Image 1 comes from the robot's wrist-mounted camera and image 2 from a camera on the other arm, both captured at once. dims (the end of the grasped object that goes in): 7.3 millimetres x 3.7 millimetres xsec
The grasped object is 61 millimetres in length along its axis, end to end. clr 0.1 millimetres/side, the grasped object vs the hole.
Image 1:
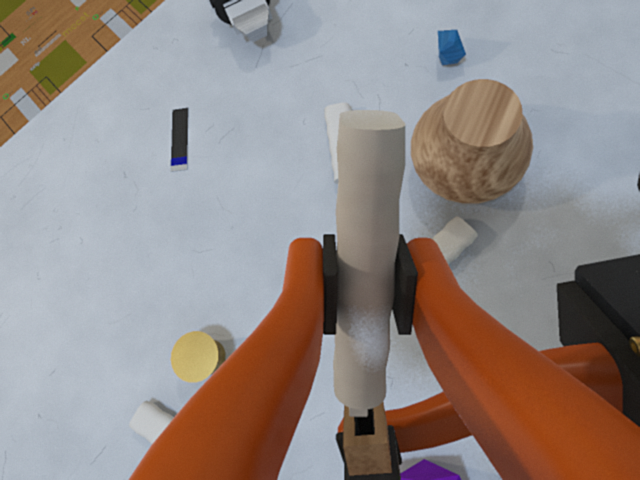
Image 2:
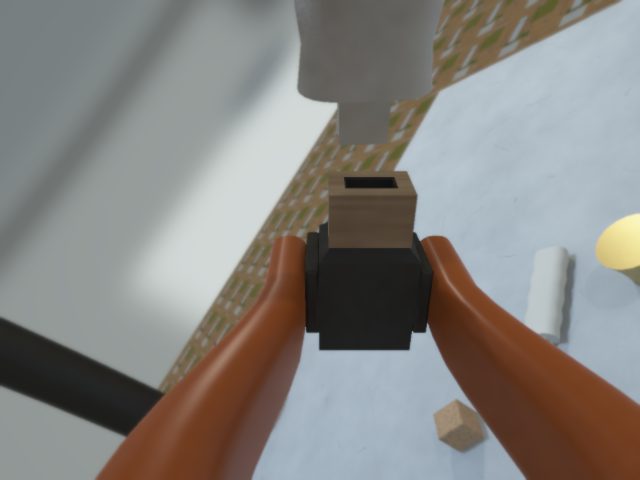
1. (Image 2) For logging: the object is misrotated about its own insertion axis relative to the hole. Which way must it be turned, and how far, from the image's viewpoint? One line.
clockwise 3 degrees

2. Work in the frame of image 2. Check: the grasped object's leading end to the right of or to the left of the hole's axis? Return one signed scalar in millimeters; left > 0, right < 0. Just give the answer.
+1.7

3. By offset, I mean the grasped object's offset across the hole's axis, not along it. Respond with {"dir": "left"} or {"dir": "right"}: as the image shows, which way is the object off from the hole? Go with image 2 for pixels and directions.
{"dir": "left"}

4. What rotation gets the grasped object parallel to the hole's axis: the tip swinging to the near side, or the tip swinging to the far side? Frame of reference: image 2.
near side

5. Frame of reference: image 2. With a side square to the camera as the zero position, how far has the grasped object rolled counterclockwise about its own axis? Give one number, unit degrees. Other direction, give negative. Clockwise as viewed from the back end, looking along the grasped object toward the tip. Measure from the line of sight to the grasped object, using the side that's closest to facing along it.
+8

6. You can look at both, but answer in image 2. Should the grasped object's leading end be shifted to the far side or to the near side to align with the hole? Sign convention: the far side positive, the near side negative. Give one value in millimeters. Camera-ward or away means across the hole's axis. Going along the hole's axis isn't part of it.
-0.5

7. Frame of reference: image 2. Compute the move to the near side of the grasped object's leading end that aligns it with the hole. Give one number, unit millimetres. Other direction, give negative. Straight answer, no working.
+0.5

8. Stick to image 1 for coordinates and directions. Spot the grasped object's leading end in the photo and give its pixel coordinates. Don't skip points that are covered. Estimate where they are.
[357, 404]

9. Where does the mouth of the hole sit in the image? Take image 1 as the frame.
[364, 421]

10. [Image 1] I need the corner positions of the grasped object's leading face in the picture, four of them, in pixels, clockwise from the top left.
[347, 392], [364, 392], [367, 417], [349, 417]

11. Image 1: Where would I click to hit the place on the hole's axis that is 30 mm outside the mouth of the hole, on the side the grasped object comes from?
[344, 310]

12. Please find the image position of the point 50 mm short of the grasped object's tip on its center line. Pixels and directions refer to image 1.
[367, 186]

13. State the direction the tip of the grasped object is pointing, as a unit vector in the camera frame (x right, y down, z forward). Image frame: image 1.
[0.00, 0.90, 0.43]

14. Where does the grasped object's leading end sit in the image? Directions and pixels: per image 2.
[361, 139]

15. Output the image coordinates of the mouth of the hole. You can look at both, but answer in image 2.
[370, 182]

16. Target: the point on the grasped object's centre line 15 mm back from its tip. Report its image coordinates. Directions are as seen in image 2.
[366, 33]

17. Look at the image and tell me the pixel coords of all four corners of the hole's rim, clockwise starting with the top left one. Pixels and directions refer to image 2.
[345, 177], [392, 177], [396, 187], [347, 187]

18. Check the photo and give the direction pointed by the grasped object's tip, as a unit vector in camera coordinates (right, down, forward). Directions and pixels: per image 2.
[0.01, 0.76, 0.65]

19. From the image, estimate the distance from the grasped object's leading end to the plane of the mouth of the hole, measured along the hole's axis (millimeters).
6.8 mm

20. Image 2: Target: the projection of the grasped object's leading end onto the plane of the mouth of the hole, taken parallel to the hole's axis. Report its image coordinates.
[359, 180]

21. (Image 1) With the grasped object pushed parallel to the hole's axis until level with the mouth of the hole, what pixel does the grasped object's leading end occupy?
[361, 426]
